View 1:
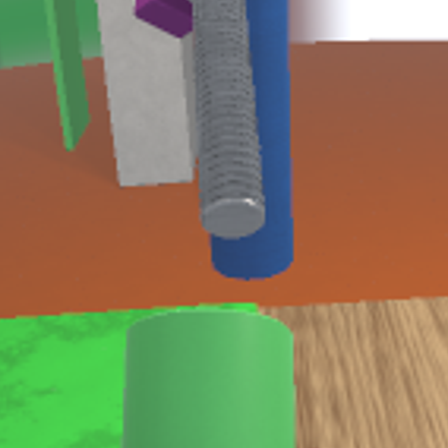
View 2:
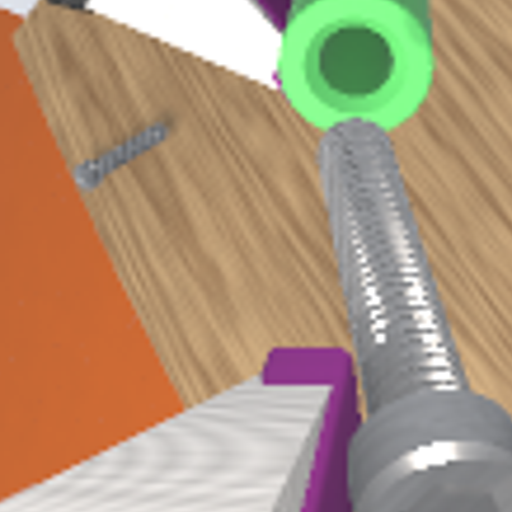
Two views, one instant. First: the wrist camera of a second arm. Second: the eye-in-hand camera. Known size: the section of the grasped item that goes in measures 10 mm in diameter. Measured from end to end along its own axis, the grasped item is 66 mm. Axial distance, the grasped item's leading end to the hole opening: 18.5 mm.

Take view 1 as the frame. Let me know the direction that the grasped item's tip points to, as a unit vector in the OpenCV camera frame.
[0.09, 0.88, -0.46]
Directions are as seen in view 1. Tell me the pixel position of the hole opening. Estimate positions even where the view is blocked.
[209, 335]
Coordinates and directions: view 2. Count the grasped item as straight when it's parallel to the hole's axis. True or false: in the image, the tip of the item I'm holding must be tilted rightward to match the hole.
True
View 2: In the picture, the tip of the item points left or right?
left
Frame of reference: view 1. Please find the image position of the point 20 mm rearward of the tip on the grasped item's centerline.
[226, 120]
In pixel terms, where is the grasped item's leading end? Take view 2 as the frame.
[354, 150]
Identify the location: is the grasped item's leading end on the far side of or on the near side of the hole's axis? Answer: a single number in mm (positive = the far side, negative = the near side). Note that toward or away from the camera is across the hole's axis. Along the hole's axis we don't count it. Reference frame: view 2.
+4.3
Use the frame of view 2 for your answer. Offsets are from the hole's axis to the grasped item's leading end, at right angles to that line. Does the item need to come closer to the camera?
Yes.
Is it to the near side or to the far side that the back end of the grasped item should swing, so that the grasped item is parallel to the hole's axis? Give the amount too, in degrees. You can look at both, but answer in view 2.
1.1 degrees to the near side
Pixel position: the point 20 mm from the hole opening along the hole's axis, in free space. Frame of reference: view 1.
[211, 202]
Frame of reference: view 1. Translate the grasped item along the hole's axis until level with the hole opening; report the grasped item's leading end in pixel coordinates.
[233, 341]
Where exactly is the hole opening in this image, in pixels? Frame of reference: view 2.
[355, 66]
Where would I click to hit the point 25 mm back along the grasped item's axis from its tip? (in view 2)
[380, 254]
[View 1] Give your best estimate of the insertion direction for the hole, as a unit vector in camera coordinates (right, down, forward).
[0.02, 0.94, -0.33]
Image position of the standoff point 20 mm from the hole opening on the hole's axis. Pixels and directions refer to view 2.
[349, 124]
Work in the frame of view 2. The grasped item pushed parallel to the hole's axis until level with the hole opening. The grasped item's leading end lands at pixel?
[359, 94]
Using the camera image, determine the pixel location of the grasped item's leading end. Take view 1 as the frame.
[233, 221]
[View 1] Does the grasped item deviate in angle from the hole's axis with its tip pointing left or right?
Right
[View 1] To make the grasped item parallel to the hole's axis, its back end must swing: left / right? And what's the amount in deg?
3.5 degrees right
